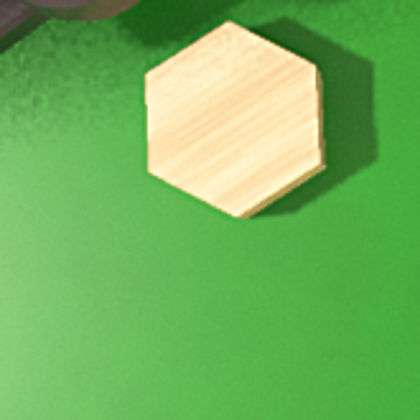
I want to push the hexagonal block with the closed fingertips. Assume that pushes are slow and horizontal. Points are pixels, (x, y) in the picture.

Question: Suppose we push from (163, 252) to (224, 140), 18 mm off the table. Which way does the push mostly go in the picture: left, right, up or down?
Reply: up

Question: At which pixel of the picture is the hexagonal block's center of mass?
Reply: (237, 121)

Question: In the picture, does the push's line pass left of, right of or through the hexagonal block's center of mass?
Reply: Through it

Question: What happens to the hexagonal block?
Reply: It slides along with almost no turn.
